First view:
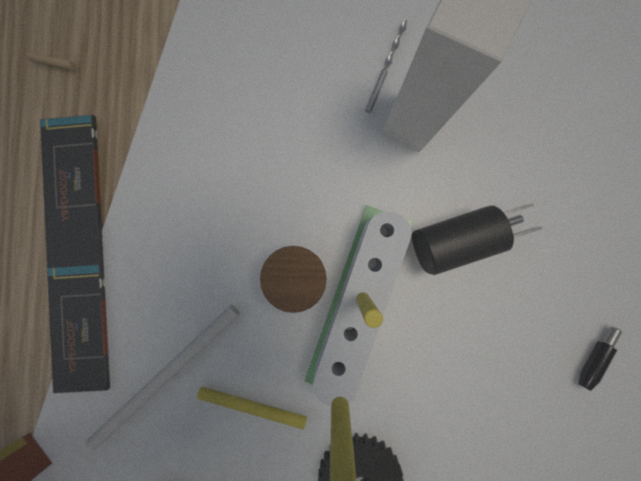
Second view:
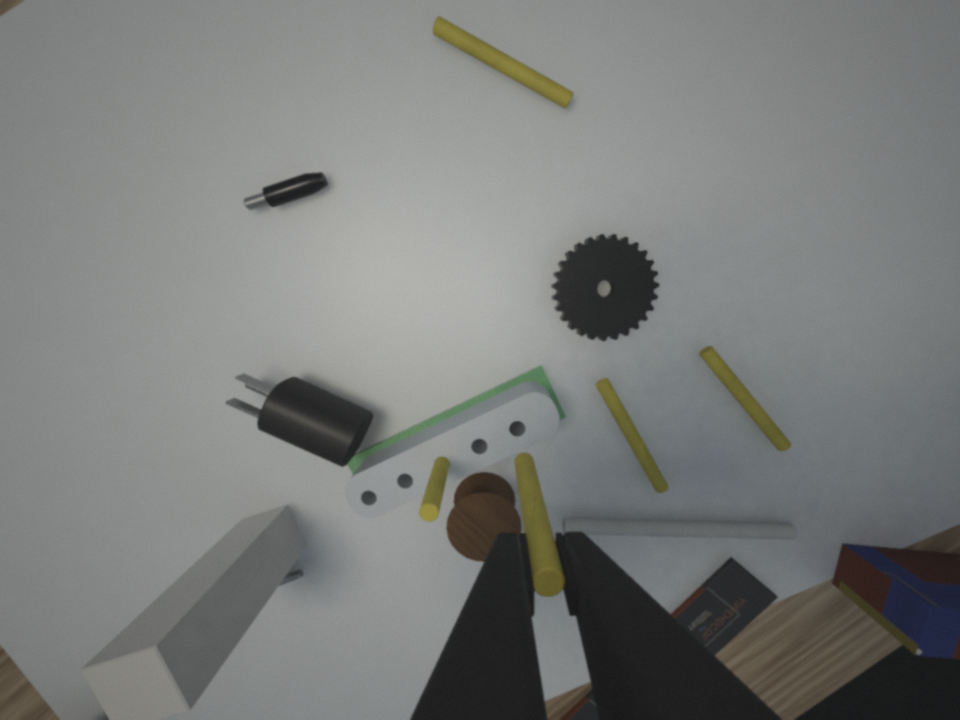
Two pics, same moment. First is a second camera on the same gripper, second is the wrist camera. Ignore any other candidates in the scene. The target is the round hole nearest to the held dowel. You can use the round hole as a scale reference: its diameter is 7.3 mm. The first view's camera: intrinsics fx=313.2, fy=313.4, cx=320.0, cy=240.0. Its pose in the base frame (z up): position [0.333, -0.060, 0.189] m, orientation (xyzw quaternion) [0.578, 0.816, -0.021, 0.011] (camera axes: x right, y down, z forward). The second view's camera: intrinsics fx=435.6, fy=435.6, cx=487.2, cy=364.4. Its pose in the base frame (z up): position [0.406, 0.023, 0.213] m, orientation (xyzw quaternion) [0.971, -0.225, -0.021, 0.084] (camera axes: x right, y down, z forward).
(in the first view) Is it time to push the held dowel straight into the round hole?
Yes. It's lined up and straight, so push it straight in.

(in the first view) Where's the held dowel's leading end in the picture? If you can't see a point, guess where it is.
x=340, y=405

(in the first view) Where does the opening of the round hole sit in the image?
x=338, y=368

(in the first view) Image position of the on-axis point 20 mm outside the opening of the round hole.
x=339, y=386

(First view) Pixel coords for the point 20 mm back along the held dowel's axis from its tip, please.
x=341, y=435

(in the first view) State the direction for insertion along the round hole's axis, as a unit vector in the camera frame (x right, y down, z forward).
[0.04, 0.02, 1.00]

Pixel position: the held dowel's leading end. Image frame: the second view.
x=523, y=461

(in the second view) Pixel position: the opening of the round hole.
x=517, y=428

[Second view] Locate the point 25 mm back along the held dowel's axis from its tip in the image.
x=530, y=493

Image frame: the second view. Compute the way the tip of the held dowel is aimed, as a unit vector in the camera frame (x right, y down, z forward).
[0.00, -0.17, 0.99]

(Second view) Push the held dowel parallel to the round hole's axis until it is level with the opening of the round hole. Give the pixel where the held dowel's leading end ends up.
x=517, y=428

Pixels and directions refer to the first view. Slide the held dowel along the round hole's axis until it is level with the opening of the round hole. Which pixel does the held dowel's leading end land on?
x=338, y=368
